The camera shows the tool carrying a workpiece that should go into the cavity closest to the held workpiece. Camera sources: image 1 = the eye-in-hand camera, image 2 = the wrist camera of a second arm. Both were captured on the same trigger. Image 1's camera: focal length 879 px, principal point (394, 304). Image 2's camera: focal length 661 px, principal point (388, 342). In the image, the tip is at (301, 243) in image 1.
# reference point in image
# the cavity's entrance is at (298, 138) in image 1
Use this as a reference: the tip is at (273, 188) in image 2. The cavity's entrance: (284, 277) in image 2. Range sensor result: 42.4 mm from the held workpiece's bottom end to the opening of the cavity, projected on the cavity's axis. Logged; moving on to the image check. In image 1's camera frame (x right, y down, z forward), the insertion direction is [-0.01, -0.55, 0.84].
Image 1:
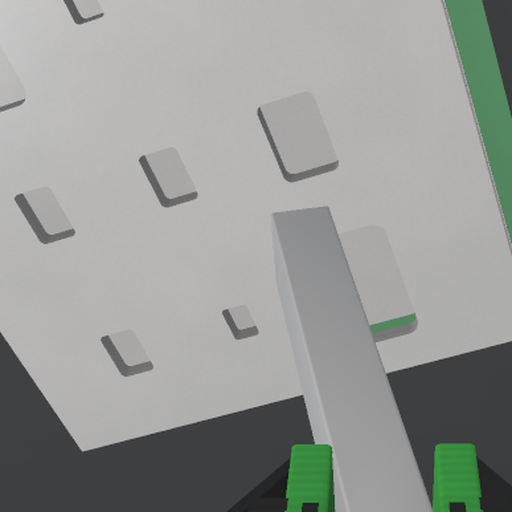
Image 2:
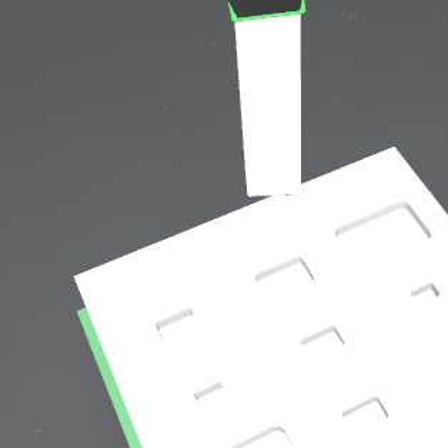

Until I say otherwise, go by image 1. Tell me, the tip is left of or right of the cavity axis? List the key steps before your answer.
Tip at (301, 243), cavity at (298, 138)
Gap along the axis ≈ 42.4 mm
Pushed straight in, it lands at (315, 149)
Its miss has a component of 19.0 px right
Scale that way ≈ 4.57 px/mm
Offset = 19.0 / 4.57 = 4.2 mm
Answer: right
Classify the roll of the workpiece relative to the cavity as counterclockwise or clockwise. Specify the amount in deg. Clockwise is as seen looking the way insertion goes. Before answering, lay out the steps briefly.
Across its tip, its midline runs from (276, 246) to (325, 240)
Matched to the cavity, that would run from (278, 252) to (324, 234)
So it's rolled about 18° clockwise
Answer: 18 degrees clockwise
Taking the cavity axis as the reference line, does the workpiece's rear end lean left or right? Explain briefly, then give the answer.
Tip at (301, 243)
50 mm back along its center line: (362, 455)
If it were straight, that would be at (272, 427)
The difference has a component of 95.5 px right
At about 7.32 px/mm, that's 95.5 / 7.32 = 13.0 mm
Its rear end leans asin(13.0 / 50) = 15° that way, so its tip points left
Answer: right
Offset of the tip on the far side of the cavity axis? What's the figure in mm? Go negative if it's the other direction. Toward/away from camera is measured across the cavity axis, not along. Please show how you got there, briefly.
Image 1: tip at (301, 243), cavity at (298, 138)
Image 2: tip at (273, 188), cavity at (284, 277)
Let g be the gap along the axis, d the offset away from image 1's camera, and s the offset to the right in image 1
s ≈ 4.1 mm
In image 1 it looks 18.2 mm out along the axis: 0.39 g + 0.92 d - 0.02 s = 18.2
In image 2 it looks 27.8 mm out along the axis: 0.59 g - 0.22 d + 0.78 s = 27.8
Solving: g = 42.4 mm, d = 1.9 mm
Answer: 1.9
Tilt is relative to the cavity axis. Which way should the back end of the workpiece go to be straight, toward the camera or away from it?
Toward the camera, by 5°.
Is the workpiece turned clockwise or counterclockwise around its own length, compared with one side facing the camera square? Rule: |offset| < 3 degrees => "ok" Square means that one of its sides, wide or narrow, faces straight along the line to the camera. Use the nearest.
clockwise
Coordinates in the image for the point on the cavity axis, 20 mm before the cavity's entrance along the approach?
(290, 177)
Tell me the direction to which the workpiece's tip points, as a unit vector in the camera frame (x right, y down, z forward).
[-0.25, -0.64, 0.73]
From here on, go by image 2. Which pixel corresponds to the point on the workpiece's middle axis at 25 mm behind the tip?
(270, 112)
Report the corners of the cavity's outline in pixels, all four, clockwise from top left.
(253, 275), (300, 254), (315, 279), (267, 301)
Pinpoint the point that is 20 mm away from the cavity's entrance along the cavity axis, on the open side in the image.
(276, 243)
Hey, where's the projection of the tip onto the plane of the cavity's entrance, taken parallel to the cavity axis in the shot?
(290, 268)
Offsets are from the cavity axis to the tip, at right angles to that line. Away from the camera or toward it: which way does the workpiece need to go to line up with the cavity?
toward
